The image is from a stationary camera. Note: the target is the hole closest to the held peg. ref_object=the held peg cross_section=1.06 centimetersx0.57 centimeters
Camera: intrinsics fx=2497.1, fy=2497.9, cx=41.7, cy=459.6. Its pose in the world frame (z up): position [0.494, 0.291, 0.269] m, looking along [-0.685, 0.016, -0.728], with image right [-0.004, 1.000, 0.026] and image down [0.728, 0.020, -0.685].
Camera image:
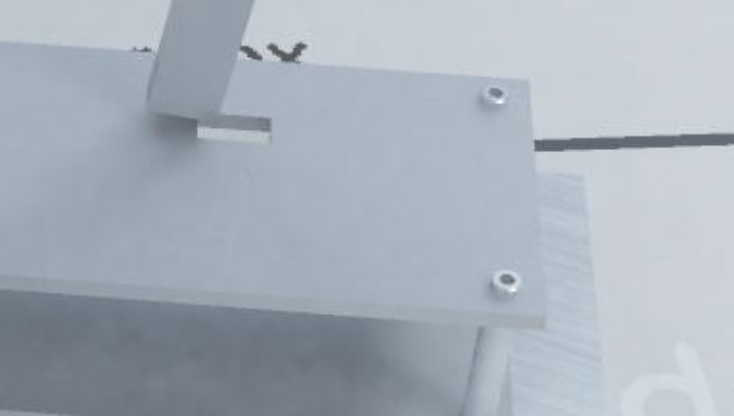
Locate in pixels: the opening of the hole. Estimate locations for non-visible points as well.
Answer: [234, 127]
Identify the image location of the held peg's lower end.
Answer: [181, 104]
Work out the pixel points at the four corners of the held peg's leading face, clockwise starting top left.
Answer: [147, 85], [216, 98], [216, 123], [146, 109]
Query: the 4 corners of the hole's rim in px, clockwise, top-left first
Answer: [198, 112], [271, 117], [270, 143], [196, 137]
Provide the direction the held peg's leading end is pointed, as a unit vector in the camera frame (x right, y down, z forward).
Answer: [-0.19, 0.66, 0.73]
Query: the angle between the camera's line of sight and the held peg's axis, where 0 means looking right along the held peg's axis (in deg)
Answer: 52°
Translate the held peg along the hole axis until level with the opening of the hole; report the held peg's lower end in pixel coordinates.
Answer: [180, 115]
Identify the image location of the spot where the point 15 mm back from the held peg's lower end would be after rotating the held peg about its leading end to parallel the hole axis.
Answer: [188, 22]
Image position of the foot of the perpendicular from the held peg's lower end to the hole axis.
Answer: [235, 117]
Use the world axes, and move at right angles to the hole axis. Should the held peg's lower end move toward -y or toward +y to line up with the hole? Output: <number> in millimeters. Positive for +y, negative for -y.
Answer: 7.8
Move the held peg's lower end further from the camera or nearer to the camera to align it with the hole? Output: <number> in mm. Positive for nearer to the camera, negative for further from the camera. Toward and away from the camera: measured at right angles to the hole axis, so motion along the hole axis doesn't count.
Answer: 1.9
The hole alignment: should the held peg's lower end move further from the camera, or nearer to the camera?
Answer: nearer
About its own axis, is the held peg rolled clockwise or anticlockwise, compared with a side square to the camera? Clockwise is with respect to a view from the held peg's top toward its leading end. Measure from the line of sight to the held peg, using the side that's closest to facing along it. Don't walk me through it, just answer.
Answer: anticlockwise
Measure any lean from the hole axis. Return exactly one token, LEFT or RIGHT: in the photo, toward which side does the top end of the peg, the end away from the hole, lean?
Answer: RIGHT
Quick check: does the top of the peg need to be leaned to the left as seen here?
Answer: Yes.
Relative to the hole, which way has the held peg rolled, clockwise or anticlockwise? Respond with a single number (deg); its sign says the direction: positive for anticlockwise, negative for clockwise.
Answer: 1
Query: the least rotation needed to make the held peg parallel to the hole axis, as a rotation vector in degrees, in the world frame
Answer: [9, -1, 0]
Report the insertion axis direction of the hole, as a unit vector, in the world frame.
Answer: [0.00, 0.00, -1.00]
